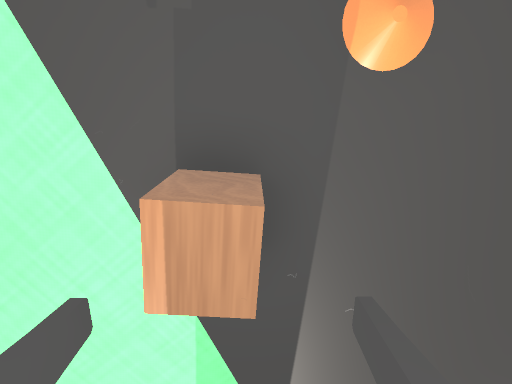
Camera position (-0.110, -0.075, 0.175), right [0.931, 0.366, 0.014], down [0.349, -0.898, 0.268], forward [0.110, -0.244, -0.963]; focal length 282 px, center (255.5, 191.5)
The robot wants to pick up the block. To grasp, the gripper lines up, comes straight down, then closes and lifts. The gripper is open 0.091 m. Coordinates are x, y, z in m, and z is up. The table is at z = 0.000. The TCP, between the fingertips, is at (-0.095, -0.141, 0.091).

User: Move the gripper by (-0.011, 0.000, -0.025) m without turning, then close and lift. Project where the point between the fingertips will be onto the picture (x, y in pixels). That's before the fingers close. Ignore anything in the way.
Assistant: (204, 263)

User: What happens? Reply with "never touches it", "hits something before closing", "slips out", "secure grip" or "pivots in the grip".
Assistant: never touches it

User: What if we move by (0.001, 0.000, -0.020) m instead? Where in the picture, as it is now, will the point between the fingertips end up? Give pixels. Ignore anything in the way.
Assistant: (230, 280)

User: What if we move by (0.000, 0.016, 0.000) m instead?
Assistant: (239, 274)

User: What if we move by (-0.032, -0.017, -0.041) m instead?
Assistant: (158, 262)

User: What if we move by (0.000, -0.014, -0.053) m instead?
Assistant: (223, 266)

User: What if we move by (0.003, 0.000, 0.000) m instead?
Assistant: (231, 314)

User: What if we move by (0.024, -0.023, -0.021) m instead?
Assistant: (261, 338)

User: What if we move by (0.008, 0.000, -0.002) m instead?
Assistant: (243, 314)

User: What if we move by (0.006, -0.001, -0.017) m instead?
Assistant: (240, 290)
